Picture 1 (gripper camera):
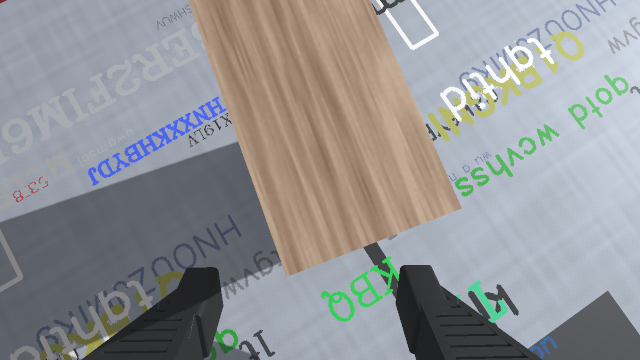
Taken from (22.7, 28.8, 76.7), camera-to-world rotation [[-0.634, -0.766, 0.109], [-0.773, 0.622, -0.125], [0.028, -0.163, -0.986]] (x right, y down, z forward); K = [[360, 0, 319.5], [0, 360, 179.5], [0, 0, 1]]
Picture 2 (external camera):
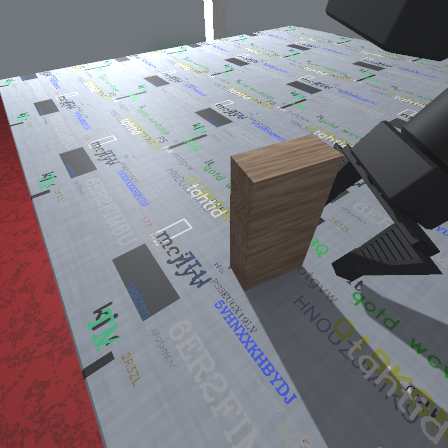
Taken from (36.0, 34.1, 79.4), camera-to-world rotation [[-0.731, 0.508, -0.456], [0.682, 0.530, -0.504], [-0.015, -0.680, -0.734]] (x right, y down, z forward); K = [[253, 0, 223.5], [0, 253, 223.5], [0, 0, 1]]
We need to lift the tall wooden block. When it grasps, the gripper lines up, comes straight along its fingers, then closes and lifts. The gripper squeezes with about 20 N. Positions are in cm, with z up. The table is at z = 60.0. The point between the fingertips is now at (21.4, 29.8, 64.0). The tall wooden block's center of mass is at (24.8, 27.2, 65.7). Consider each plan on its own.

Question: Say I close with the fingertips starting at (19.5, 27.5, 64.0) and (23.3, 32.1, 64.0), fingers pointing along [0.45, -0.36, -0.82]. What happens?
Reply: The fingers miss it, and close on air.

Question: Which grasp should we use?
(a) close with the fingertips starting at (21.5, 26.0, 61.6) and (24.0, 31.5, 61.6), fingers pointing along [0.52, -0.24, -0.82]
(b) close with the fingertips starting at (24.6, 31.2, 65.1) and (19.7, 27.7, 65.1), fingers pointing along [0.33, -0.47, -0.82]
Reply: (a)

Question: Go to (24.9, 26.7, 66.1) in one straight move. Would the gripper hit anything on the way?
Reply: Yes.
